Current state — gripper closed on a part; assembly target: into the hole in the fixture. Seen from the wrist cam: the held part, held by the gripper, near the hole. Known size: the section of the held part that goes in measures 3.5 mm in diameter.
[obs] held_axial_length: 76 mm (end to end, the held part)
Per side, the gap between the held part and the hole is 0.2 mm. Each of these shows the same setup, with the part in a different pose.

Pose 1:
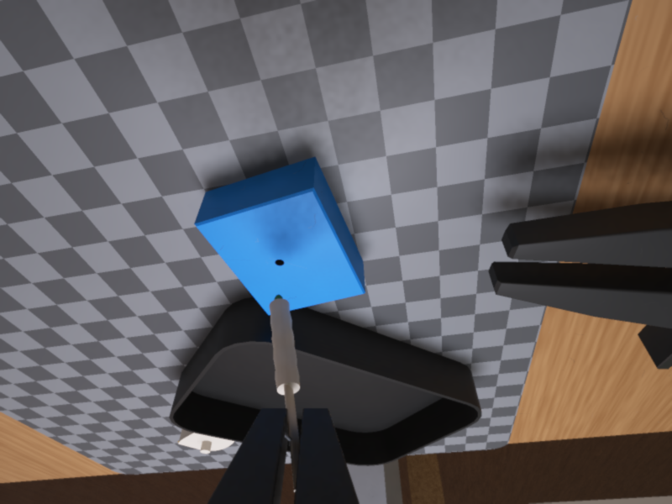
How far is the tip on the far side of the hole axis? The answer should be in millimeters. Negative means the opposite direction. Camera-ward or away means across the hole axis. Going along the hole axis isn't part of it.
0
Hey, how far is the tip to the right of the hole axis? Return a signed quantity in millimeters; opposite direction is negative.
1
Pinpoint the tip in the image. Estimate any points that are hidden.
(278, 296)

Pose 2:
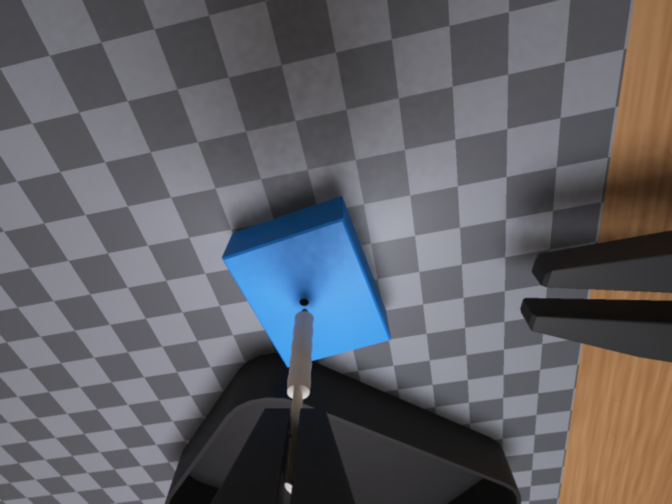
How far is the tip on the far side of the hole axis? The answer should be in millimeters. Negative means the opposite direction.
2
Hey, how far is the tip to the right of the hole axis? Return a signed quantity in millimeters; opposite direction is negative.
1
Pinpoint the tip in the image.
(304, 310)

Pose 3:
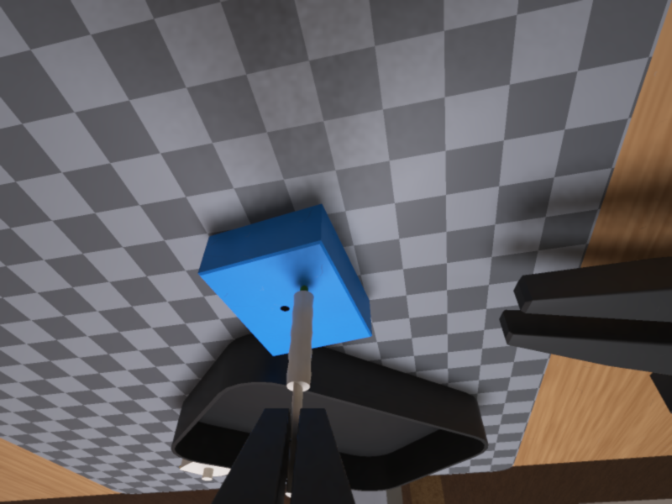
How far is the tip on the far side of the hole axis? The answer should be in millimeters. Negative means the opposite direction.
-16
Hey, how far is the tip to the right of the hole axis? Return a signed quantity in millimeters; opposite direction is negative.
7
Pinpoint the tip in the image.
(304, 287)

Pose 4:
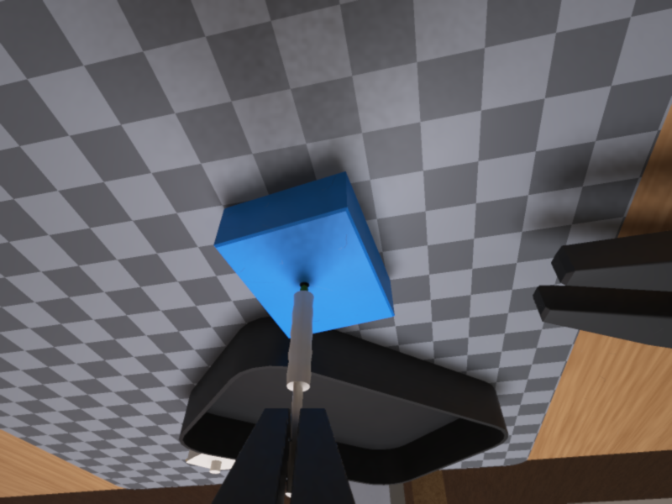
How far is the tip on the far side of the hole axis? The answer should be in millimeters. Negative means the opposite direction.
0
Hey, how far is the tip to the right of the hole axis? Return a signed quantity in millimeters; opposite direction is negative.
0
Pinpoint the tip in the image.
(304, 287)

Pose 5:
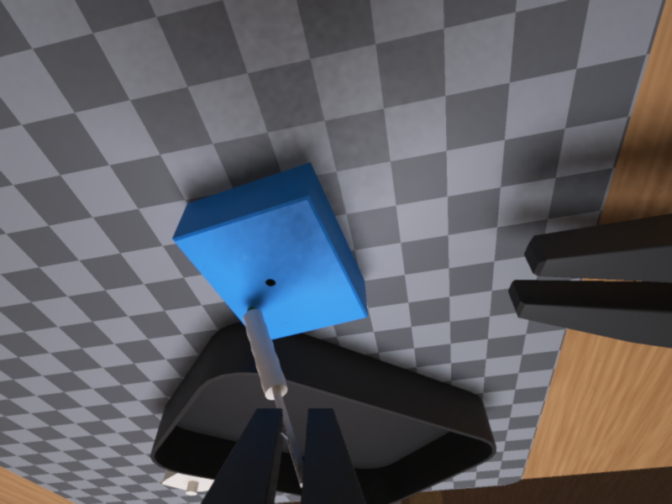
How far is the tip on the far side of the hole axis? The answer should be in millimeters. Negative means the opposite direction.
17
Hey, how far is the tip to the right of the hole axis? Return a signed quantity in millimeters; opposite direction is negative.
-6
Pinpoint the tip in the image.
(250, 308)

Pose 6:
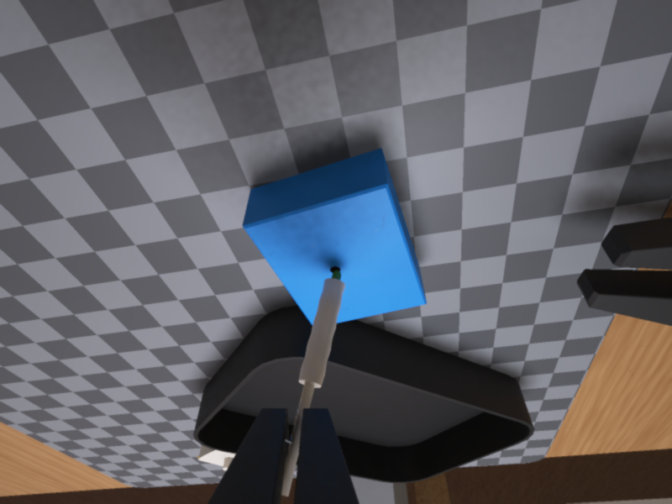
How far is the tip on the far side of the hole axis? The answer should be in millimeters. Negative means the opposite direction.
-1
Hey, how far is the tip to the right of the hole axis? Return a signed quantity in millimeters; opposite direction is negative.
1
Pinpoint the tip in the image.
(337, 272)

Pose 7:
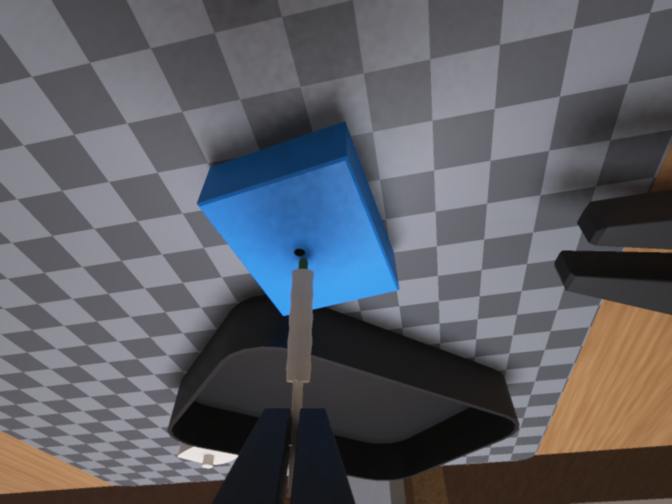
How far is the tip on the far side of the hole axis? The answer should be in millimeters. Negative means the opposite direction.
2
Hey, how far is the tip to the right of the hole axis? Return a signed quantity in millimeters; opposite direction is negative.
2
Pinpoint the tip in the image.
(303, 259)

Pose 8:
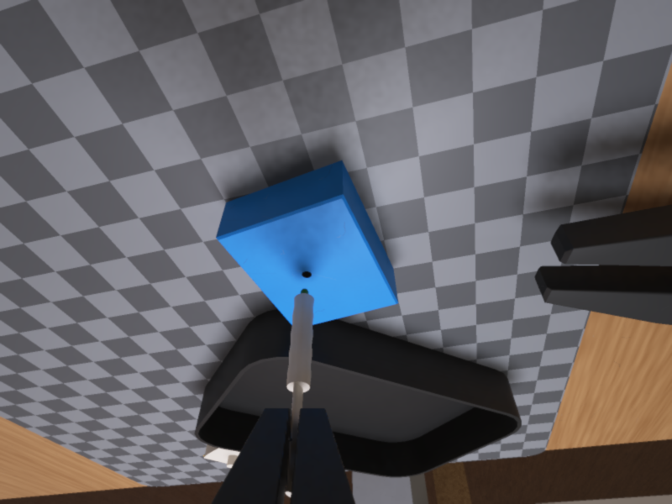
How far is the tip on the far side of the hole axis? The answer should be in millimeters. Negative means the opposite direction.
3
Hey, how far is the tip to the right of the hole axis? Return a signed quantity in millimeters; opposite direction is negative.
0
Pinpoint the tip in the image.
(304, 290)
